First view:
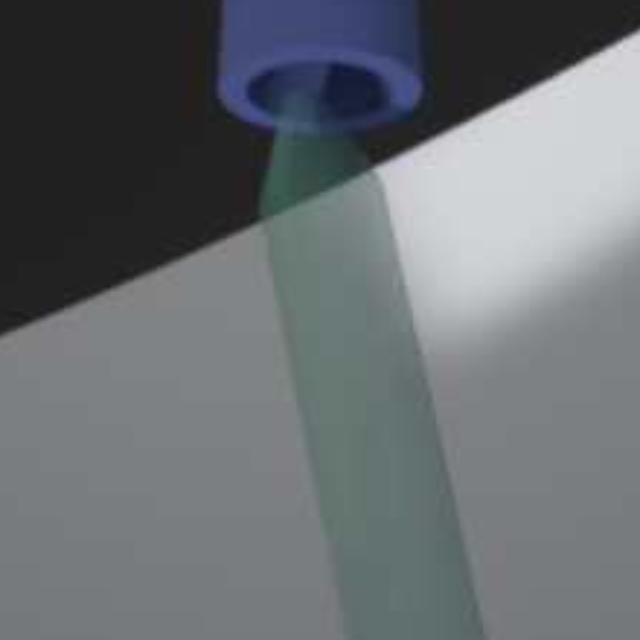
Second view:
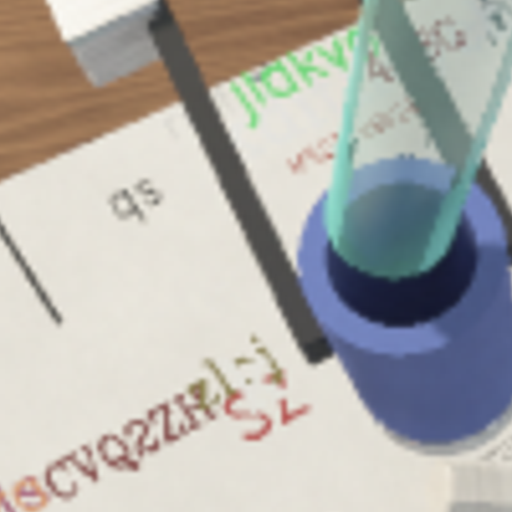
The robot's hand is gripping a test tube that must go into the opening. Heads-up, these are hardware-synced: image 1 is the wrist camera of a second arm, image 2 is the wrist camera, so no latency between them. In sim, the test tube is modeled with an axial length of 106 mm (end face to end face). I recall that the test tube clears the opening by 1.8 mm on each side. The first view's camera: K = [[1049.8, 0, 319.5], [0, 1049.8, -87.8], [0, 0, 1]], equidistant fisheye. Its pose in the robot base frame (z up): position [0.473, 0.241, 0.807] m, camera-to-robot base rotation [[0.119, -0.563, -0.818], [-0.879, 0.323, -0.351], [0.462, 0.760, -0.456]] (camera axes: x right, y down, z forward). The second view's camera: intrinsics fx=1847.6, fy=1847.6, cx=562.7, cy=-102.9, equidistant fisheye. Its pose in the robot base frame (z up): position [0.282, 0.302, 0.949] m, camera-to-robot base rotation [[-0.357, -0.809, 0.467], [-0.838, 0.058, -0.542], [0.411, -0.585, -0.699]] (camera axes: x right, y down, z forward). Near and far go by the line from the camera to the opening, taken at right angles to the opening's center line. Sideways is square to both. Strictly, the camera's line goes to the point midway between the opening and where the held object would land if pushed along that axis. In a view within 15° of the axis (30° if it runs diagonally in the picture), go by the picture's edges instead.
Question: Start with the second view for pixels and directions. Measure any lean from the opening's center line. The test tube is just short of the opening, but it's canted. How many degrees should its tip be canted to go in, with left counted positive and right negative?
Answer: -12°

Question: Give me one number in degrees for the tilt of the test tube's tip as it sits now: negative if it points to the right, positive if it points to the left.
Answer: +12°

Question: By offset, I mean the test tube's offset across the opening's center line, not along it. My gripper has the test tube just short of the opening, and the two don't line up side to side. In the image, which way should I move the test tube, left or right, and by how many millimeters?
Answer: Right, 2.5 mm
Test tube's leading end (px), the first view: (300, 94)
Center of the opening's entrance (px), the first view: (320, 94)
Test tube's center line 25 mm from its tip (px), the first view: (341, 292)
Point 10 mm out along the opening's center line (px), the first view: (320, 169)
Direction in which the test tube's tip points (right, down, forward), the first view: [-0.19, -0.85, 0.49]
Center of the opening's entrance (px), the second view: (401, 254)
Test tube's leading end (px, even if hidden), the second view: (379, 254)
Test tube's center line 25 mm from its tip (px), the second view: (400, 178)
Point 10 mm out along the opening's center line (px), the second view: (392, 226)
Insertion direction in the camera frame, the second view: [0.03, 0.49, 0.87]
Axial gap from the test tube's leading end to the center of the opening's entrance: 0.5 mm
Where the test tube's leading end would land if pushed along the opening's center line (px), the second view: (380, 256)
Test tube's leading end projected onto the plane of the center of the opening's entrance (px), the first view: (300, 90)

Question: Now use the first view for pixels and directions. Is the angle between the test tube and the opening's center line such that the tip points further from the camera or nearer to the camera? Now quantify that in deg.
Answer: 4° nearer

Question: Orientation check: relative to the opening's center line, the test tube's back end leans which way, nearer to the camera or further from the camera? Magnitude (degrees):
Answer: 4° further
